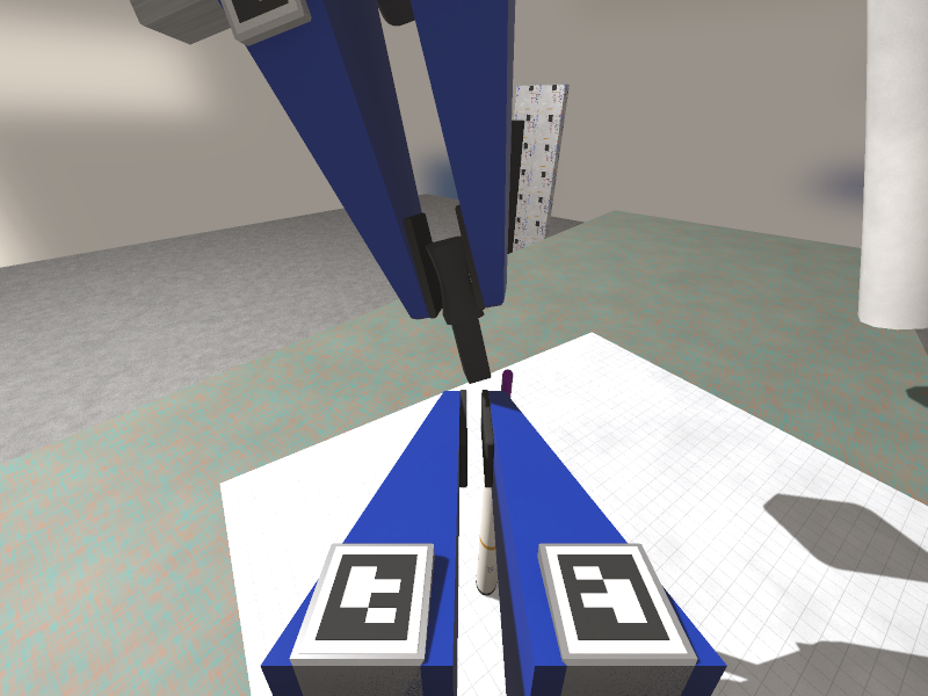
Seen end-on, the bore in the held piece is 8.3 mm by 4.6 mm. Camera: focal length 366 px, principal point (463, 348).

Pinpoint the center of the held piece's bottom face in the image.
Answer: (477, 374)

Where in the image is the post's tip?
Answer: (507, 375)

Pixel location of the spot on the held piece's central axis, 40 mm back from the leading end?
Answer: (449, 261)

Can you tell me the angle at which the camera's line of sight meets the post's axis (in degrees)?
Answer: 54°

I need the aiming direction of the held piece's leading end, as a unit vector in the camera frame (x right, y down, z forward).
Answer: [0.22, 0.90, 0.37]

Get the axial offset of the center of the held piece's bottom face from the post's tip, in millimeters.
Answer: 4.0 mm

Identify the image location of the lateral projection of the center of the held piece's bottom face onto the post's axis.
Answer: (508, 366)

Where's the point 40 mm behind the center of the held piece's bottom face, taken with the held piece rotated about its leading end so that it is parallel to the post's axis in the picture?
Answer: (482, 263)

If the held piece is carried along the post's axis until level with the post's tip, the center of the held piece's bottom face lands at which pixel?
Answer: (476, 383)

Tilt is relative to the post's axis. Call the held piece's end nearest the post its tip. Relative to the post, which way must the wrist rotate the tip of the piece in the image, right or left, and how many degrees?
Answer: Left, 15 degrees

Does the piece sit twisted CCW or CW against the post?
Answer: It sits twisted 20° CCW.

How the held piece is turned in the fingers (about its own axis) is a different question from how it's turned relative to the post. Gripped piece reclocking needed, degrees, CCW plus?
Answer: -20°

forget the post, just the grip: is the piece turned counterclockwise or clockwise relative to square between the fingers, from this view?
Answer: counterclockwise

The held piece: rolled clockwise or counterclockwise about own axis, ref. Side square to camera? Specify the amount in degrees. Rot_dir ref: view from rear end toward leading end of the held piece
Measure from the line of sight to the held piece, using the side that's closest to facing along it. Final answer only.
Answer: counterclockwise, 6°

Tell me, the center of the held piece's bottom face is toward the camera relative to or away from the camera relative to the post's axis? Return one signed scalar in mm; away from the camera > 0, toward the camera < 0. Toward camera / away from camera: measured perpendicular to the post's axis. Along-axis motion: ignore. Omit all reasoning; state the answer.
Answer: -6.6

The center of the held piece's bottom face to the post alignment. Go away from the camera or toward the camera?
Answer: away

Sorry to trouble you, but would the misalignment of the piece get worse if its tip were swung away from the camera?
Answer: No
